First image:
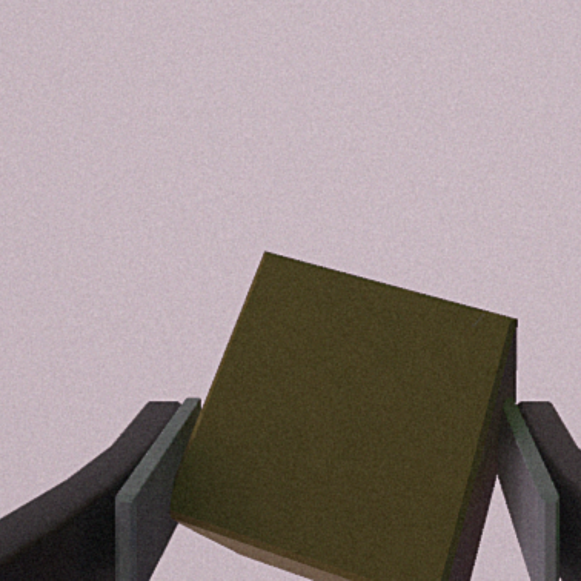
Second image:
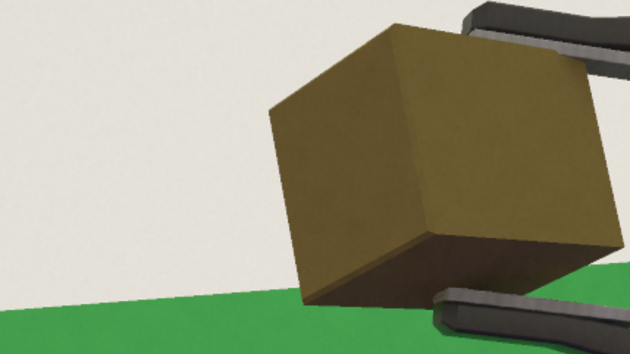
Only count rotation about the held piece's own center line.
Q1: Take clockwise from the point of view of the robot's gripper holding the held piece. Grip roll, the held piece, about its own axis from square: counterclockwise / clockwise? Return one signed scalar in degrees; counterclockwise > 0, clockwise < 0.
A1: -17.9
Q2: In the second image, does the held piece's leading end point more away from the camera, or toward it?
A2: toward
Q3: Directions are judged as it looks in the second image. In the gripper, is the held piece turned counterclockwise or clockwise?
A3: counterclockwise
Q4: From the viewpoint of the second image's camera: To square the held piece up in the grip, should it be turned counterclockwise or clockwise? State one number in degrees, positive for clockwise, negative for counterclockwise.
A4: 17.9
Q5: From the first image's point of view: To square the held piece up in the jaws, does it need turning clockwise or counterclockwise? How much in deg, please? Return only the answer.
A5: 17.9 degrees counterclockwise
